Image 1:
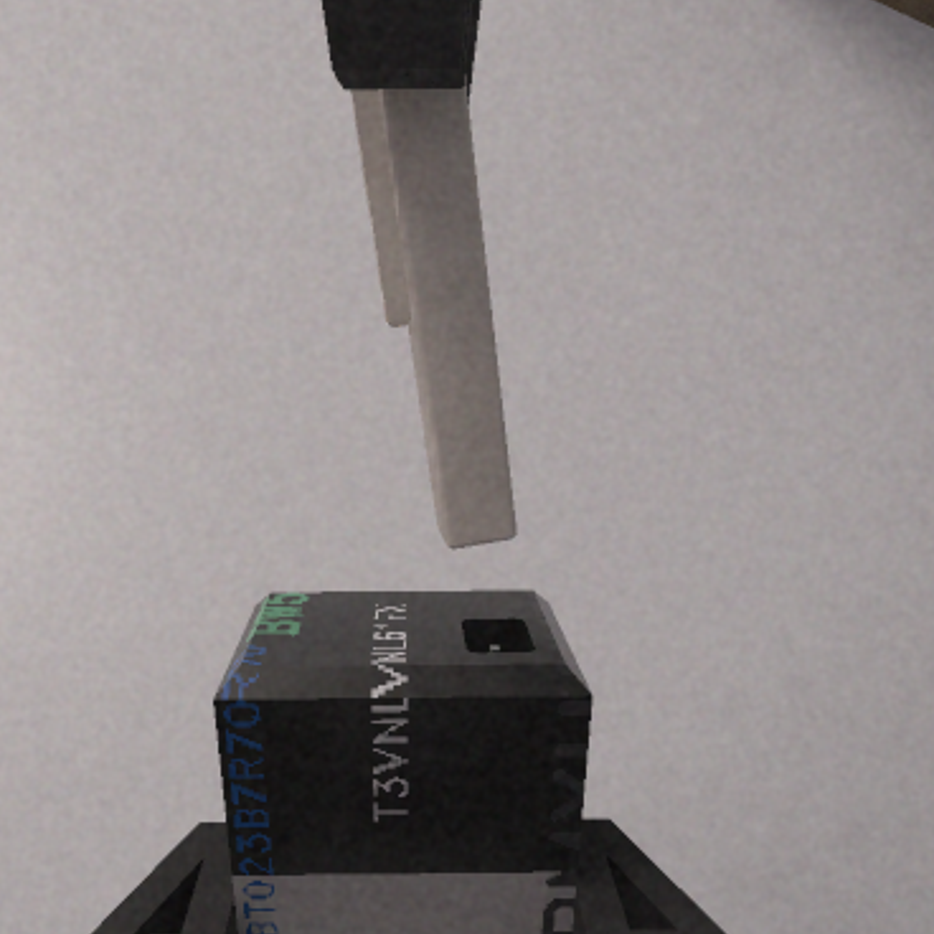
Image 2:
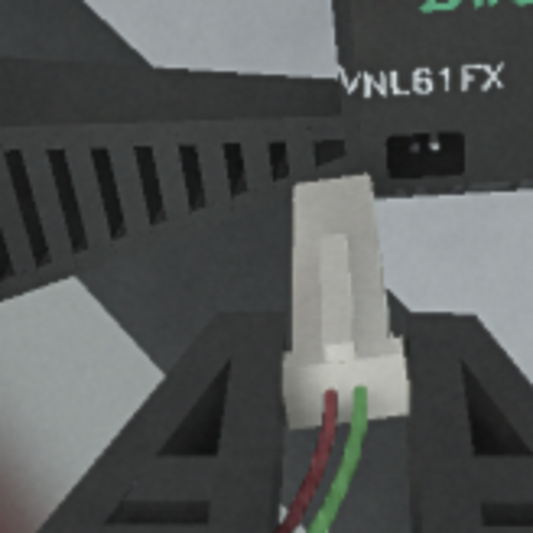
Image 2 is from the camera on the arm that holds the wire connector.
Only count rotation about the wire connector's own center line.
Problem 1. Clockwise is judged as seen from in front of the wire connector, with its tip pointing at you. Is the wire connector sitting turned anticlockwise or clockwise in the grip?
Clockwise

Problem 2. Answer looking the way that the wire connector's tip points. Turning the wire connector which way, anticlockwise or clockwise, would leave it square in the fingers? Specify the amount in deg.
Clockwise, 8°
